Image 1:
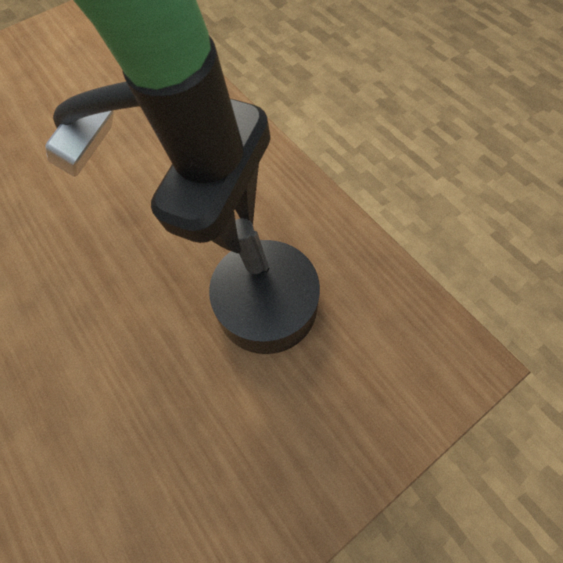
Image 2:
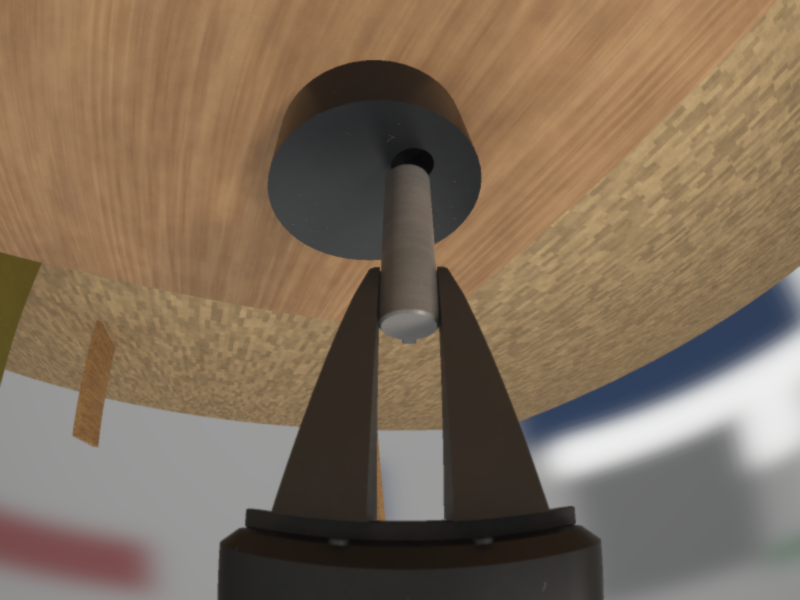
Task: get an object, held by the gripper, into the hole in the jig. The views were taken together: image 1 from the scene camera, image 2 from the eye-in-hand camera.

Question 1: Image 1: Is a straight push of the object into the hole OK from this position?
No. Swing the object's tail end 5° right and 3° farther from the camera, pivoting on its tip. Move the object 0.7 mm right and 4.1 mm farther from the camera. Then slide it straight in.
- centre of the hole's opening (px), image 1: (256, 265)
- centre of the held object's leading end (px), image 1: (255, 264)
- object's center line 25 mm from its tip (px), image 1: (251, 255)
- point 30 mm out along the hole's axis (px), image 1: (254, 252)
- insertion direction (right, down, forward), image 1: [0.02, 0.42, 0.91]
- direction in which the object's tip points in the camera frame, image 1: [0.10, 0.36, 0.93]
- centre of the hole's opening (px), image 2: (412, 165)
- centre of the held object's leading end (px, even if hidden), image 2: (407, 180)
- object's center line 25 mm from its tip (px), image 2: (407, 216)
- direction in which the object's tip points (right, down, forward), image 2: [0.00, -0.81, 0.58]
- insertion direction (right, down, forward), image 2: [-0.10, -0.83, 0.55]
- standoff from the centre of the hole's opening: 9.7 mm
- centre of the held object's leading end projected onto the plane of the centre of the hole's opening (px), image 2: (405, 168)
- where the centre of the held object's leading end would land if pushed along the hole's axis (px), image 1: (256, 269)
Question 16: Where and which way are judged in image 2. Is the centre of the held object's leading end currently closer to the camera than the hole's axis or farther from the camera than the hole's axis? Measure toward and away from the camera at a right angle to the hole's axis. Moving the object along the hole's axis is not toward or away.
farther
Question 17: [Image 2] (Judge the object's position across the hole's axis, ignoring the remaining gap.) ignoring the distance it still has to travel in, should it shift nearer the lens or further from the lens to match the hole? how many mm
nearer the lens, 1.2 mm
